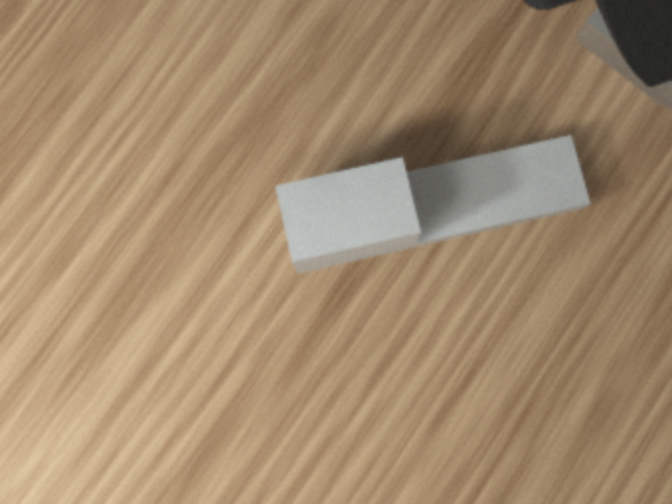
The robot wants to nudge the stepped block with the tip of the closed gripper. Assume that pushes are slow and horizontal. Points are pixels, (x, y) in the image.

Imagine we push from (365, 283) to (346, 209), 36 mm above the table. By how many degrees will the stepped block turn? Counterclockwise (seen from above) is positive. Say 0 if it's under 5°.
-22
